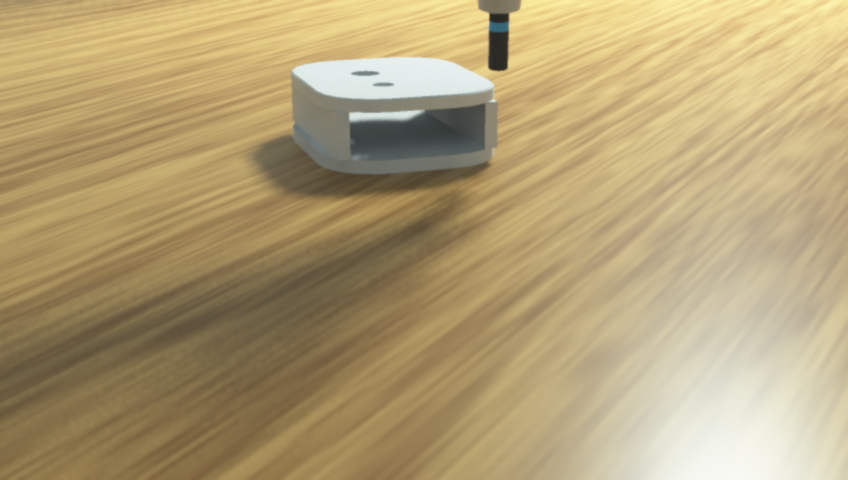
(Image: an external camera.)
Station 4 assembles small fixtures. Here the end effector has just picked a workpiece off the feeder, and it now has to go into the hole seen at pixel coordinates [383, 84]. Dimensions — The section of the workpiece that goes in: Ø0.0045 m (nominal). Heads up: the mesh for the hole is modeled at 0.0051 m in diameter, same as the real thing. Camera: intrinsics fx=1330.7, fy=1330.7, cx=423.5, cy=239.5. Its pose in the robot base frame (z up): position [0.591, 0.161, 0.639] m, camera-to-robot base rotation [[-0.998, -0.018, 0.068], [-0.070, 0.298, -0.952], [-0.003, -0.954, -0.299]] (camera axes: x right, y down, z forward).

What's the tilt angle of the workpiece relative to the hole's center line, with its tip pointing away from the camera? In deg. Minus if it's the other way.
+8.2

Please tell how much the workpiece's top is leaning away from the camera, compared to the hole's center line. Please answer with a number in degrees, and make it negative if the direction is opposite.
-8.2

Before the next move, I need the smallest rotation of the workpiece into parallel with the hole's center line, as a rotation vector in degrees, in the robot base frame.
[8, 1, 0]

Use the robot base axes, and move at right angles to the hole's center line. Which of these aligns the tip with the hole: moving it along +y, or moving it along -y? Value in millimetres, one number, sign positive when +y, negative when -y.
-6.1

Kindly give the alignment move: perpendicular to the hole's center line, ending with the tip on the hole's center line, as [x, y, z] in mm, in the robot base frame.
[26.4, -6.1, 0.0]

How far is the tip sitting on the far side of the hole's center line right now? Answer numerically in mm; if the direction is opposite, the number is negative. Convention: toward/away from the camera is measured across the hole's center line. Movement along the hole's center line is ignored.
-7.6

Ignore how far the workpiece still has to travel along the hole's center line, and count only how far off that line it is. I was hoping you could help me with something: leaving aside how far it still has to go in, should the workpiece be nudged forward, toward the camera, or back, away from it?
back

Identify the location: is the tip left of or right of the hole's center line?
Right

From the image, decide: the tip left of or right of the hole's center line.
Right

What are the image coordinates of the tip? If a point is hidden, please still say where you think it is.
(498, 68)

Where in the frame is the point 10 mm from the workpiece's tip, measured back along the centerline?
(498, 24)

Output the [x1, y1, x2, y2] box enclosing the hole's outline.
[372, 82, 394, 86]

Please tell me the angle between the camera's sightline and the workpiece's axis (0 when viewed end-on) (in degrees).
71.8

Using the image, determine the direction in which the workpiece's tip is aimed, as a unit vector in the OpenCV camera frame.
[0.00, 0.90, 0.43]

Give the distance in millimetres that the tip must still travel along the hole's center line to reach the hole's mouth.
5.1 mm

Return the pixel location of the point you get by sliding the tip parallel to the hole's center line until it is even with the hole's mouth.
(497, 90)

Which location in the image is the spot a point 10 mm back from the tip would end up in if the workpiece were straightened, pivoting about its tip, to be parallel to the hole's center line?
(498, 23)
